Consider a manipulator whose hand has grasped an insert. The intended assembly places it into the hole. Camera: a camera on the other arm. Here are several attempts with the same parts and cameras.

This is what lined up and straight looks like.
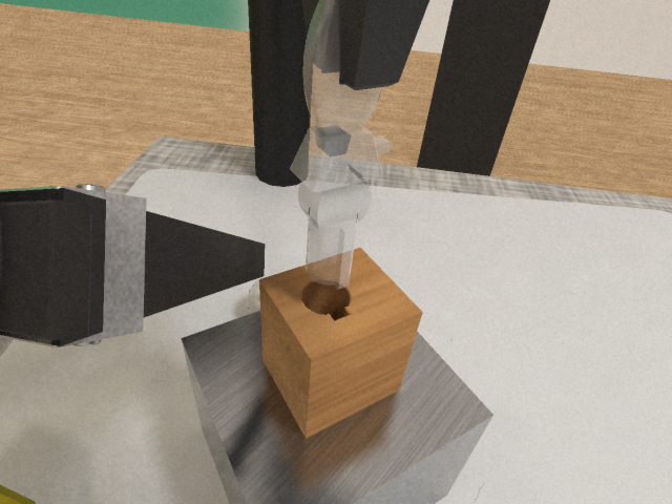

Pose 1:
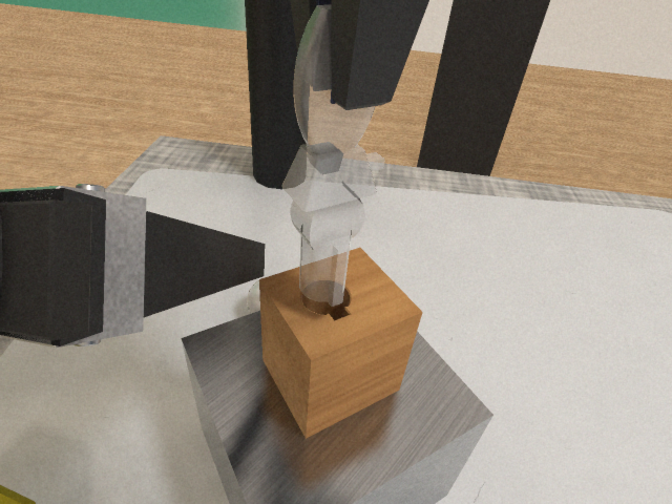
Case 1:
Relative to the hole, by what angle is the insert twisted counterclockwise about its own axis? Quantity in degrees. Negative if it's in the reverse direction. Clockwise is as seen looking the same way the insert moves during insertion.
0
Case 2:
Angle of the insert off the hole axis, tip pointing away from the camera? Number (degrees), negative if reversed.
0
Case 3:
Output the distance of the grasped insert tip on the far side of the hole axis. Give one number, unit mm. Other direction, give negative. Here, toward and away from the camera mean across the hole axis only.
-4.3
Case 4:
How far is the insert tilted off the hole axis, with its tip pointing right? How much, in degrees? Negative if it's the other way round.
0
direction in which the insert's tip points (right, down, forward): [-0.08, 0.77, 0.63]
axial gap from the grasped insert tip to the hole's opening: 7.9 mm

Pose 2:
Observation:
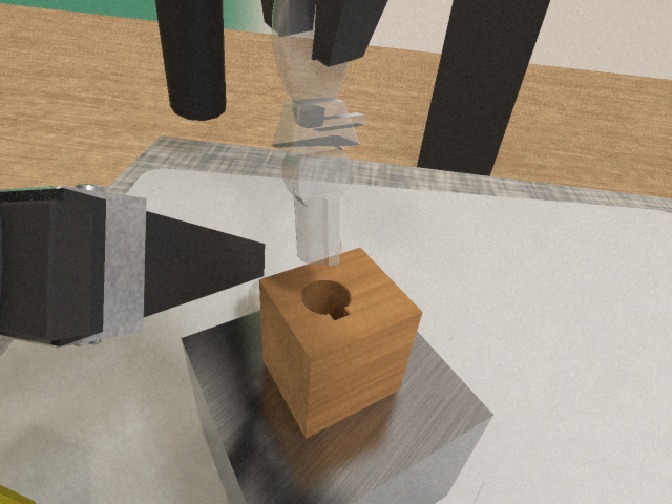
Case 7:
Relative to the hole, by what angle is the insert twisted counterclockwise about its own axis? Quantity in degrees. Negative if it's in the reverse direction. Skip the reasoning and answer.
-1
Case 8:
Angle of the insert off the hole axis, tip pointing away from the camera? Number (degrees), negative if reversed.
-11
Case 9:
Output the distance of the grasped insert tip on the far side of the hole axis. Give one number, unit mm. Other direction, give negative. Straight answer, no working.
3.5
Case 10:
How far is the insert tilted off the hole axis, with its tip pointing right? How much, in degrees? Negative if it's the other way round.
5
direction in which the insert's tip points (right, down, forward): [0.01, 0.88, 0.47]
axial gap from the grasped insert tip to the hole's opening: 13.1 mm
